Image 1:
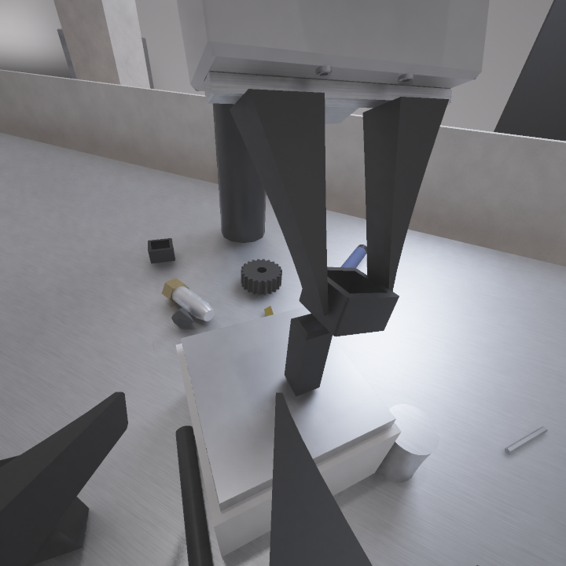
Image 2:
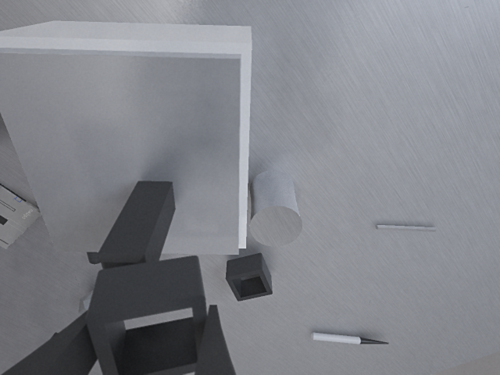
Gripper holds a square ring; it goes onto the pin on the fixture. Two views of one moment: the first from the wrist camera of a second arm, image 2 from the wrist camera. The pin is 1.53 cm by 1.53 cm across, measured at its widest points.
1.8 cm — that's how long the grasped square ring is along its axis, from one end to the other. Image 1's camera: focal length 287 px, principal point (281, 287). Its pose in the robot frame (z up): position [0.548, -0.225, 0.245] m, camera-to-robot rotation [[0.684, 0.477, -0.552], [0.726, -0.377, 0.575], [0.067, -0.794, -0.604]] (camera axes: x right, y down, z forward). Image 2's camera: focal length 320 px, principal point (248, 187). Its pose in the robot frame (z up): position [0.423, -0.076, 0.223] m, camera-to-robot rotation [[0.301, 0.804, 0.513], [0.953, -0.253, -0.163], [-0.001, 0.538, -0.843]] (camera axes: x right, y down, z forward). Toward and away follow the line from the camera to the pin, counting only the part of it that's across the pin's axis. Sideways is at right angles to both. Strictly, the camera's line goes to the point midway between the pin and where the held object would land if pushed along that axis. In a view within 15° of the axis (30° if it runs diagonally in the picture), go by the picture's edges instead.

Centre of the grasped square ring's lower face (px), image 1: (340, 315)
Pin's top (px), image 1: (312, 322)
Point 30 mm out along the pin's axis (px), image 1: (321, 270)
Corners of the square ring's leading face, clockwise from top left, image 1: (297, 300), (344, 298), (385, 331), (334, 337)
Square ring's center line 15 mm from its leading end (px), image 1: (350, 287)
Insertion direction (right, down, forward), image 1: [-0.07, 0.79, 0.60]
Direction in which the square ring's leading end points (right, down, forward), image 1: [-0.23, 0.89, 0.41]
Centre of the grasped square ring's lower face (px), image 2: (155, 298)
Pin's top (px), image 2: (123, 274)
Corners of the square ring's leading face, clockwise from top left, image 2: (96, 269), (198, 254), (204, 322), (115, 340)
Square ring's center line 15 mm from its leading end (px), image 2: (155, 335)
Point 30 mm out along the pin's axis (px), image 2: (85, 364)
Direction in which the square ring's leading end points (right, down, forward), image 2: [-0.24, -0.42, 0.88]
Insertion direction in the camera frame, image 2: [0.00, -0.54, 0.84]
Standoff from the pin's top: 5 mm
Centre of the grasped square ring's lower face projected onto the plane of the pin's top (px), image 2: (159, 285)
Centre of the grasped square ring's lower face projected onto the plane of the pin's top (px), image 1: (338, 323)
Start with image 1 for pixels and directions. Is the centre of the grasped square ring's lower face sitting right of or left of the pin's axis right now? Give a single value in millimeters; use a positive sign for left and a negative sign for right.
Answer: -12
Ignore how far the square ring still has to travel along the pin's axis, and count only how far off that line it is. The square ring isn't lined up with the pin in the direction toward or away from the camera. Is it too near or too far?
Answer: Too far
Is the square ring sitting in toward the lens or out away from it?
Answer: out
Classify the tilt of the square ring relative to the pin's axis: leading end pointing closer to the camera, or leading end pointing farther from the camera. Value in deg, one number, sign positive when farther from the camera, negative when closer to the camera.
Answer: -15
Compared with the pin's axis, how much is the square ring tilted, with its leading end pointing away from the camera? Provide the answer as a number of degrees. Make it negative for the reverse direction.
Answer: -15
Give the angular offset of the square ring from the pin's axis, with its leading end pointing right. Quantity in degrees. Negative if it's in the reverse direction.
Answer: -6
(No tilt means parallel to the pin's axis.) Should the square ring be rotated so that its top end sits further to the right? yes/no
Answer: no
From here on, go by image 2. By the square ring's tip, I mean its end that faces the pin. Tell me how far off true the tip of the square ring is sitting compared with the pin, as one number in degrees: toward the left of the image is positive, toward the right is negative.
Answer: 10°
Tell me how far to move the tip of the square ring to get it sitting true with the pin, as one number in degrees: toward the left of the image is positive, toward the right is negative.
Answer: -10°
